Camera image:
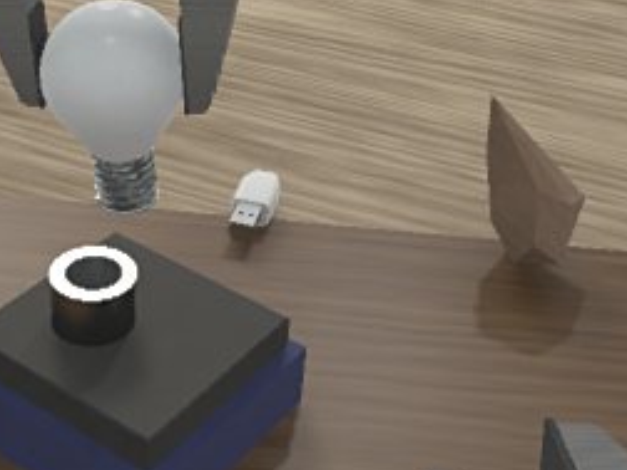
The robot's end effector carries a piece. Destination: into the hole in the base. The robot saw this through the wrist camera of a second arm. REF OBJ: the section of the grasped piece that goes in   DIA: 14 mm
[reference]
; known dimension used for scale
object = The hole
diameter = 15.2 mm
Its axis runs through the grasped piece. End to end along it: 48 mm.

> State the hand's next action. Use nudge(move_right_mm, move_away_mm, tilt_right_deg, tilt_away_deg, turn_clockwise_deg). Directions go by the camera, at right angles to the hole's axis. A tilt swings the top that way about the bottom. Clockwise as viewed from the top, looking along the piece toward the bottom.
nudge(-7.9, 25.3, 6, -2, 0)
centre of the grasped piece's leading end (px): (128, 200)
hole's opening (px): (93, 272)
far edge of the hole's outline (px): (94, 254)
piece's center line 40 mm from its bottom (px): (111, 39)
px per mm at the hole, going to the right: 3.9
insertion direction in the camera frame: [-0.08, 0.89, 0.45]
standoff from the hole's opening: 39.2 mm
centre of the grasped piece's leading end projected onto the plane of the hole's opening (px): (124, 336)
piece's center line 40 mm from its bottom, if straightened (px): (131, 41)
